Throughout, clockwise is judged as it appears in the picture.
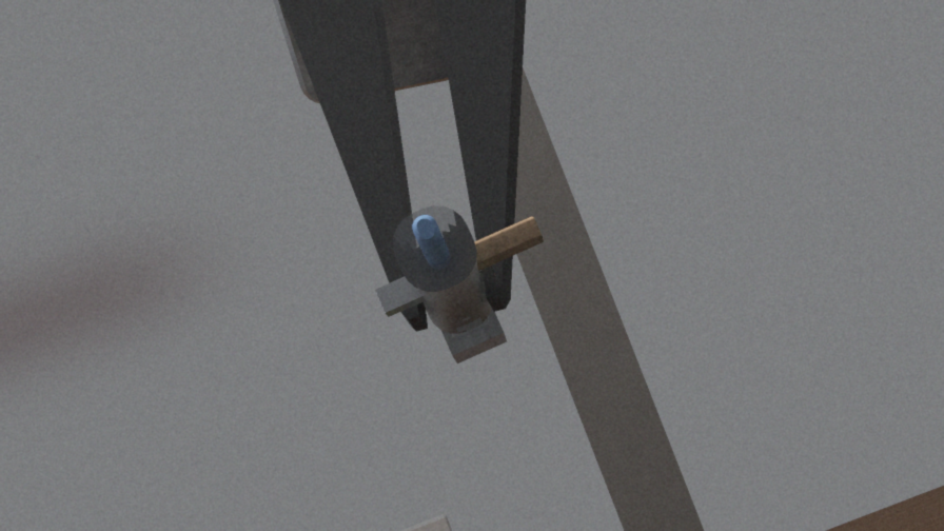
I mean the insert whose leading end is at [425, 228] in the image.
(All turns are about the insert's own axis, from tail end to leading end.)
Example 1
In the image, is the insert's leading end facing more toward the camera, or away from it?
toward
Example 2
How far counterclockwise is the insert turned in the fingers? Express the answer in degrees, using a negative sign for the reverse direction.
11
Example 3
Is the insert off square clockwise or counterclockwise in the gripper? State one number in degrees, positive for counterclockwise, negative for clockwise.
11
